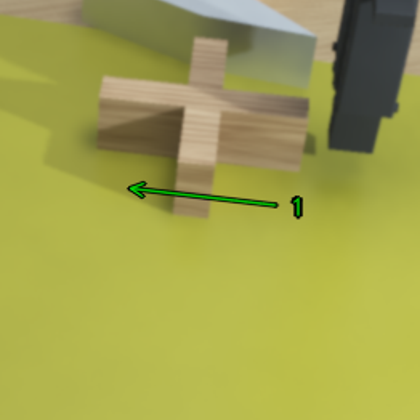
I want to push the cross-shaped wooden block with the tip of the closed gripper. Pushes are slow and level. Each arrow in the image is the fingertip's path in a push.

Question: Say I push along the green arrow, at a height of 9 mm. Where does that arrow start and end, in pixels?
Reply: From (275, 205) to (130, 188)

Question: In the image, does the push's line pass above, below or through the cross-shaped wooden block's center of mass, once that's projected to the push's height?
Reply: Below it

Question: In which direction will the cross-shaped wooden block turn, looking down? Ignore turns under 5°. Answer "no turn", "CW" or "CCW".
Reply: CW
